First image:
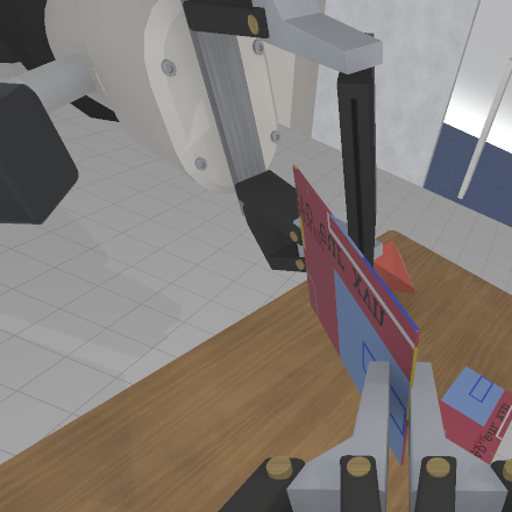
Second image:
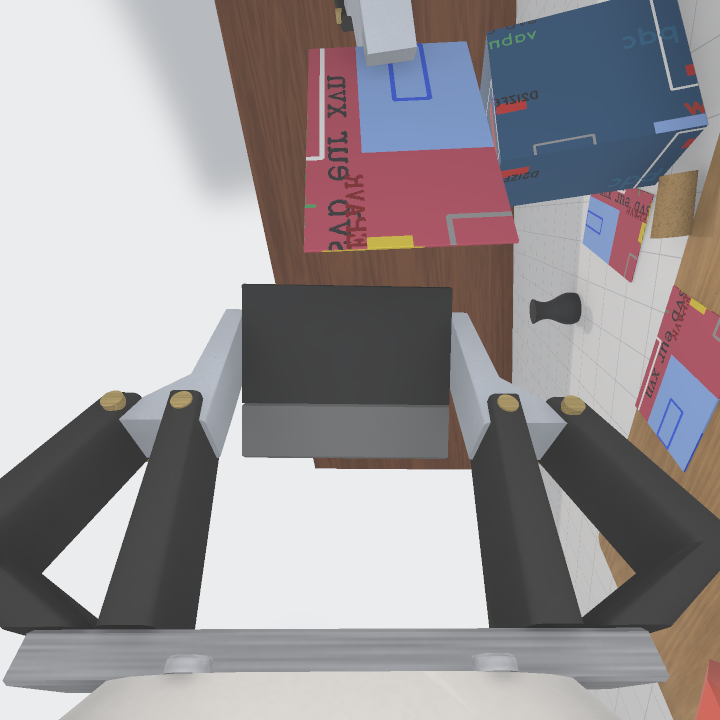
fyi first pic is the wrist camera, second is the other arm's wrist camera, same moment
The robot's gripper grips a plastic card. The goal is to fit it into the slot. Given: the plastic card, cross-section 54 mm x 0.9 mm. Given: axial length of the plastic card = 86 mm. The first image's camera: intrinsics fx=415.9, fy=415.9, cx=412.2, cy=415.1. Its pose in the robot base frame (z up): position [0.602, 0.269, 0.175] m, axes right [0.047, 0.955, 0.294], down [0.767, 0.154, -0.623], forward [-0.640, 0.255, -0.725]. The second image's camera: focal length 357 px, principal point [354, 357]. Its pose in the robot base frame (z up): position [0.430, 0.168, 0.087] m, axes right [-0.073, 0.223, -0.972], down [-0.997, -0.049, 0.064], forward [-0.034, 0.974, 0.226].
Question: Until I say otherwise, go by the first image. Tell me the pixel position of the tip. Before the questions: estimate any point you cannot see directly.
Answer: [303, 244]

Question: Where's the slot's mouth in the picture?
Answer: [358, 193]

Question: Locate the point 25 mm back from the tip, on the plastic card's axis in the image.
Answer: [327, 281]

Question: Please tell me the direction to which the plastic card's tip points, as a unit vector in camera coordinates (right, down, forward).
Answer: [-0.45, -0.72, 0.52]

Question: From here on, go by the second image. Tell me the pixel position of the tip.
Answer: [410, 247]

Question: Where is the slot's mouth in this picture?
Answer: [347, 287]

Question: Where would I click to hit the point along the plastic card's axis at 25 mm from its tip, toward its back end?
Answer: [402, 175]

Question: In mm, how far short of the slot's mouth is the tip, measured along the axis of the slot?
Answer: 7 mm

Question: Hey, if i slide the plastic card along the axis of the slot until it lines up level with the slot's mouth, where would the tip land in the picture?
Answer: [410, 277]

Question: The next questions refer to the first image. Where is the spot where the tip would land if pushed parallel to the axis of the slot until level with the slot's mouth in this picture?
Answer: [306, 232]

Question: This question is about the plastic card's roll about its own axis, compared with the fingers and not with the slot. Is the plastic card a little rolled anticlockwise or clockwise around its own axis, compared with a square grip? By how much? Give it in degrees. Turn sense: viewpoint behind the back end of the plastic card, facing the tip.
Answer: 3 degrees clockwise

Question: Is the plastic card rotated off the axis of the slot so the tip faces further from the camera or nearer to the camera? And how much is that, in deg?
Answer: 9 degrees further

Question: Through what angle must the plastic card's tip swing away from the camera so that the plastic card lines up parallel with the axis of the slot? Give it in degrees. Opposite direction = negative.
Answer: -9

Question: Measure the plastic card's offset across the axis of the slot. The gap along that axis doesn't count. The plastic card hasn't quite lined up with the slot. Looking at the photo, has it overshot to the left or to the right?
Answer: It has overshot to the left.

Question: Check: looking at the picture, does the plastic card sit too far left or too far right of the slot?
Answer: Too far left

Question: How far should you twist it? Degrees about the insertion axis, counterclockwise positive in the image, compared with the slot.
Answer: +2

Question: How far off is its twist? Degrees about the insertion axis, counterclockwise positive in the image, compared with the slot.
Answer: -2

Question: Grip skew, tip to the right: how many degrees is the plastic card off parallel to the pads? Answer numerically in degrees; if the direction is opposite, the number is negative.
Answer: -27

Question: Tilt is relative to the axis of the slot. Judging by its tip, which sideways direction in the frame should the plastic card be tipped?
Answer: Right

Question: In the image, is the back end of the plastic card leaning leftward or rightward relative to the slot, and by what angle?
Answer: Rightward, 24°

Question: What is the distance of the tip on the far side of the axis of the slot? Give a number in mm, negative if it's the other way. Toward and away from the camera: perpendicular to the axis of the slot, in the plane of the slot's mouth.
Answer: 20

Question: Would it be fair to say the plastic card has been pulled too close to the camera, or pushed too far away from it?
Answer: pushed

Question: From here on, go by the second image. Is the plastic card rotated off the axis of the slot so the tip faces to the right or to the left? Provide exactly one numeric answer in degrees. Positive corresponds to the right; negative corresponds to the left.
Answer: 4

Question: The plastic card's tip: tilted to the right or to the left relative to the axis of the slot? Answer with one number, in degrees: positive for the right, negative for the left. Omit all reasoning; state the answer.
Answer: 4
